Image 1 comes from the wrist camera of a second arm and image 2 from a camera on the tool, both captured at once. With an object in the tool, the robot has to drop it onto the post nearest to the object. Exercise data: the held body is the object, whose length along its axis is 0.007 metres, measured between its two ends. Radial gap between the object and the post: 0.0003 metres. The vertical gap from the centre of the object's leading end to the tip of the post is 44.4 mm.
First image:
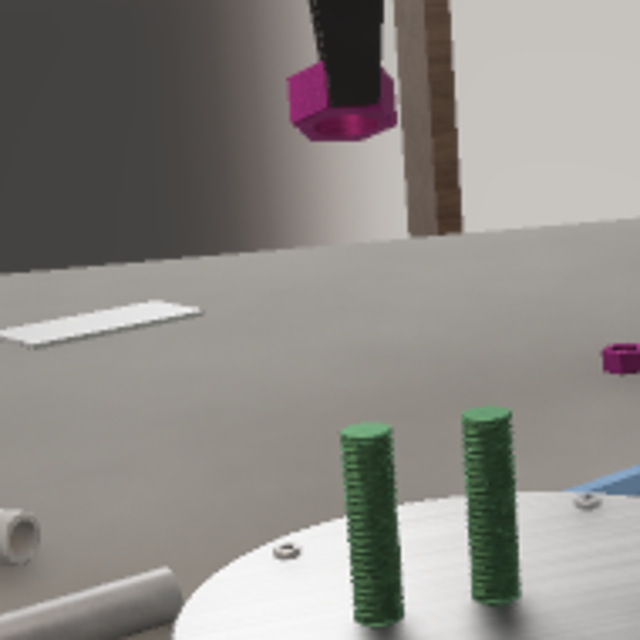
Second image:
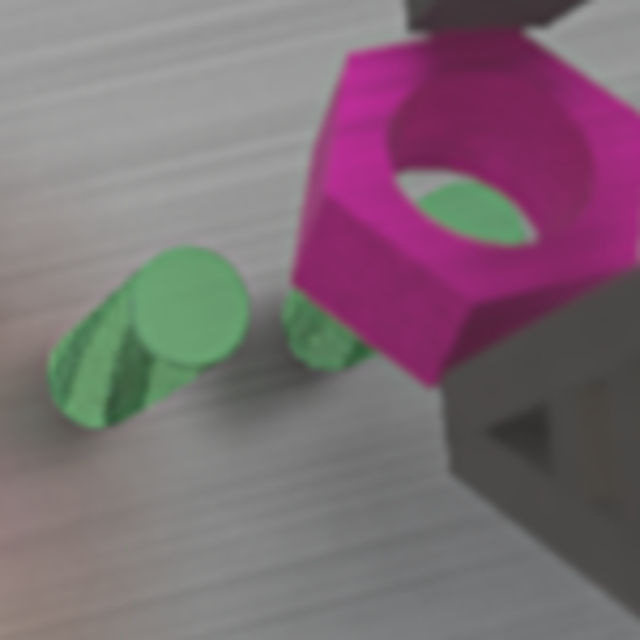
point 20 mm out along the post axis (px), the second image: (278, 240)
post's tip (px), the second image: (190, 306)
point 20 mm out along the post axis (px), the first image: (355, 294)
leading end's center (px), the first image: (345, 126)
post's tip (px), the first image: (365, 429)
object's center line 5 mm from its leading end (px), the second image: (478, 182)
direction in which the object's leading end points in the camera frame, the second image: [-0.08, 0.48, 0.87]

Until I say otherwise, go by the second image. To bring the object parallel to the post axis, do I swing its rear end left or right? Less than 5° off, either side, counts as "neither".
neither

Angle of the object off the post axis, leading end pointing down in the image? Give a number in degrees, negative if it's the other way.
24
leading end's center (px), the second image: (444, 252)
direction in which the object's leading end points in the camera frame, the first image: [0.11, 0.98, -0.18]
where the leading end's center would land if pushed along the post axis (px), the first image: (368, 439)
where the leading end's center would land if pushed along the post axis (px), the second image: (198, 396)

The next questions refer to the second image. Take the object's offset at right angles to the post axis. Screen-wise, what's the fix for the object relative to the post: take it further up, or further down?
Take it further up on the screen.

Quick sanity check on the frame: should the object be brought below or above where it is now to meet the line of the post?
Above
